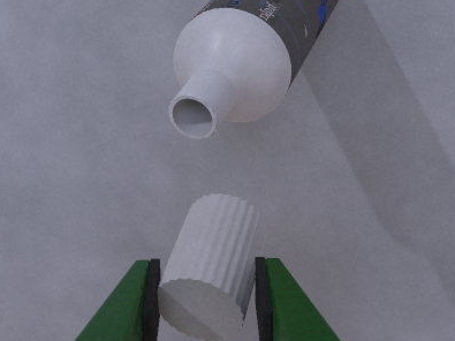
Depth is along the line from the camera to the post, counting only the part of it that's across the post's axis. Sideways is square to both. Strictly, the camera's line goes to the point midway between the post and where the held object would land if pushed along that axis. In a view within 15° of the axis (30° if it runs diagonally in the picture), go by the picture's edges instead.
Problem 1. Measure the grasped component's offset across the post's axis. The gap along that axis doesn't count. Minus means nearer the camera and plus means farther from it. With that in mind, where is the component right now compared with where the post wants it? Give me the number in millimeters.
+1 mm
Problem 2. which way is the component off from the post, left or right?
right
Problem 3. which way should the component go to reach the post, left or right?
left
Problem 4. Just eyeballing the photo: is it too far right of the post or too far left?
It's too far right.
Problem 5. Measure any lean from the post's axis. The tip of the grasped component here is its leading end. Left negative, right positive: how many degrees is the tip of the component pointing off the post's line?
-7°
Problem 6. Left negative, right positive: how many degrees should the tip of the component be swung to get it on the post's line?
7°
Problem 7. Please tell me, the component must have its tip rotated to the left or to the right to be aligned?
To the right.
